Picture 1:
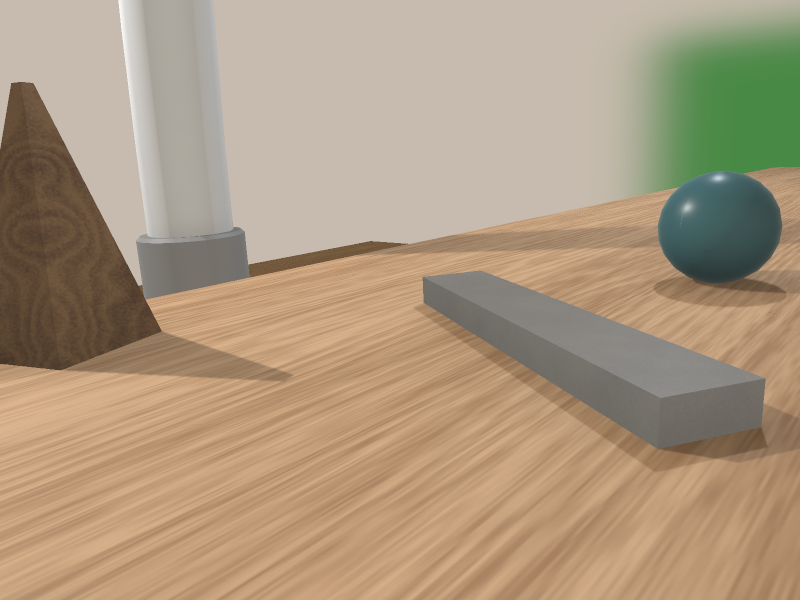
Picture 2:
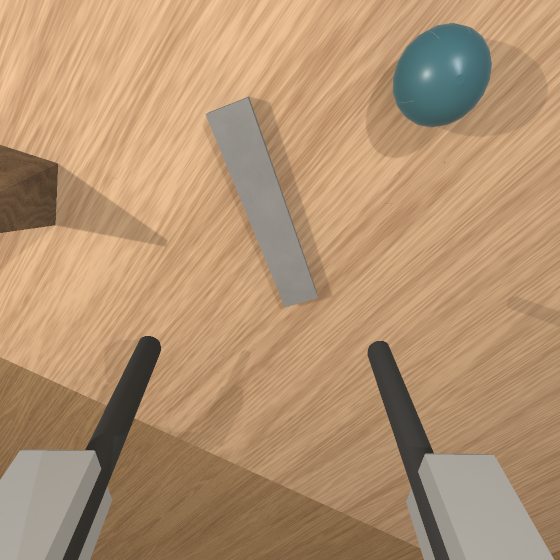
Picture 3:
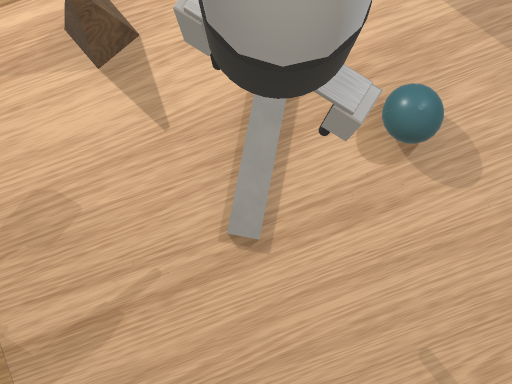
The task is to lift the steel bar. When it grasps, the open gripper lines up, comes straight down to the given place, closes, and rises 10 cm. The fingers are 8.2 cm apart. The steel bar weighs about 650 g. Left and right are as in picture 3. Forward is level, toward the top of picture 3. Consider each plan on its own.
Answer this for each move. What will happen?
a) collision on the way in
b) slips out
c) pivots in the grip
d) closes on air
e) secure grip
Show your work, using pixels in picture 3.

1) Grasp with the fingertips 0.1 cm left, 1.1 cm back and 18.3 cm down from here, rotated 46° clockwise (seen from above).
Open fingertips: (257, 110) and (273, 188)
Their height above the table: 0.8 cm
Way in: a finger hits the steel bar at (260, 107).
Answer: a

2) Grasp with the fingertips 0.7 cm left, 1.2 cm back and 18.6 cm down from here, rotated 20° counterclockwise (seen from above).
Open fingertips: (220, 142) and (298, 159)
Their height above the table: 0.5 cm
Way in: clear.
The fingers overlap it by 0.9 cm from their tips.
Width at the pads: 3.2 cm
Once gripped, the pads press on it head-on.
Weight: about 650 g
Center of mass: (260, 149), 0.1 cm horizontally from the middle of where it's gripped
The pads can hold that.
Answer: e

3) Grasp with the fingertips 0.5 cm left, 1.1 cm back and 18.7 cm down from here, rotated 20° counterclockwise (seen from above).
Open fingertips: (222, 141) and (300, 158)
Their height above the table: 0.4 cm
Way in: clear.
The fingers overlap it by 1.0 cm from their tips.
Width at the pads: 3.2 cm
Once gripped, the pads press on it head-on.
Weight: about 650 g
Center of mass: (260, 149), 0.1 cm horizontally from the middle of where it's gripped
The pads can hold that.
Answer: e
